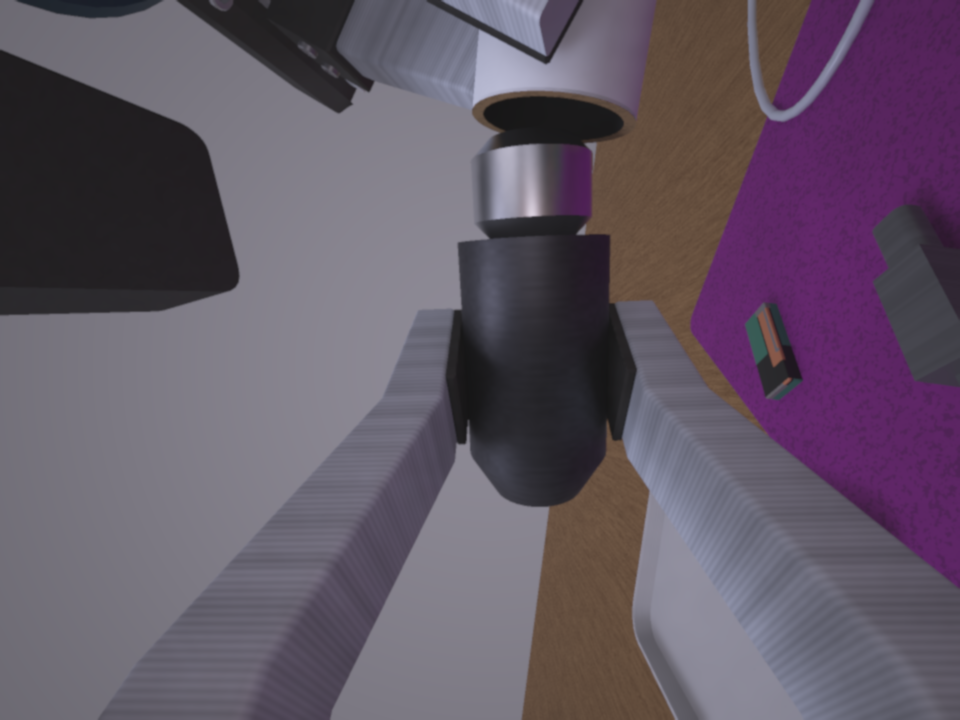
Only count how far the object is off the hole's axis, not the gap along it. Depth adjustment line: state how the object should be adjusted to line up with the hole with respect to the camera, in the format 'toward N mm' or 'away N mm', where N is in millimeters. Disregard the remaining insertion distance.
toward 5 mm
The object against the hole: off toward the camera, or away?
away
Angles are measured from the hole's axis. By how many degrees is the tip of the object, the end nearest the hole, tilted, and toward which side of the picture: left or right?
9° to the left
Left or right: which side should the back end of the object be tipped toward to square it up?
Left
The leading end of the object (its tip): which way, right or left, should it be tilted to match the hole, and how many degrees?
Right, 9°
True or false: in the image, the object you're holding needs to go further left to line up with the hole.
False
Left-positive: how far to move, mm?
-3 mm
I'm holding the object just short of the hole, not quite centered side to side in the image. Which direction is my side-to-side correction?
Rightward.
